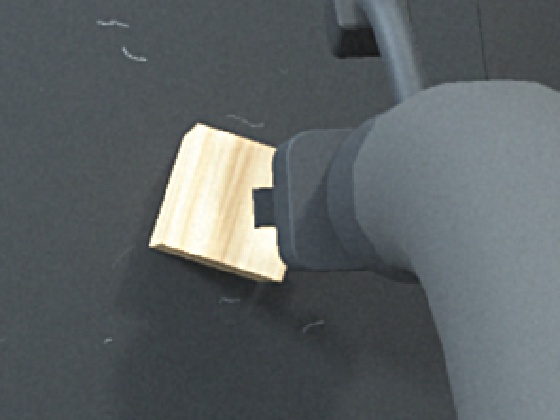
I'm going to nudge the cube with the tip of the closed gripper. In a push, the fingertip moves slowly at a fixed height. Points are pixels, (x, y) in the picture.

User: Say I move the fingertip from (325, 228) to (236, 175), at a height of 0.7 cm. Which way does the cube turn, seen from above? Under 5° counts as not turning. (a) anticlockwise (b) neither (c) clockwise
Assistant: a
